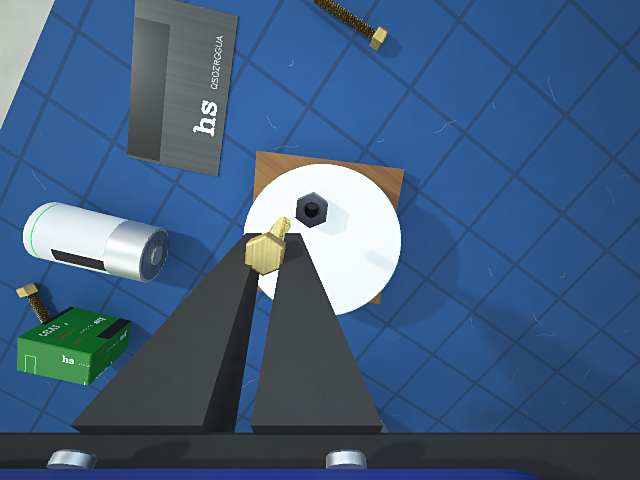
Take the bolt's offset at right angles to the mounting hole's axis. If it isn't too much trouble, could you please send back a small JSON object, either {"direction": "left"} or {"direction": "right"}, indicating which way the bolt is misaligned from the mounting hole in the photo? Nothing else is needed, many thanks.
{"direction": "left"}

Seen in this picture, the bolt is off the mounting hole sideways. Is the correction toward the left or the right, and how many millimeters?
Toward the right, 10.1 mm

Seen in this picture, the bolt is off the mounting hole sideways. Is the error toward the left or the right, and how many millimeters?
Toward the left, 10.1 mm

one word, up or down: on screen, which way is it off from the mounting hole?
down

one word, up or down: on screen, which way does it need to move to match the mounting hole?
up

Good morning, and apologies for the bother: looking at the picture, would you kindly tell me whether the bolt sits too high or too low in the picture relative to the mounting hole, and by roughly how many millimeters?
Too low, by 1.3 mm
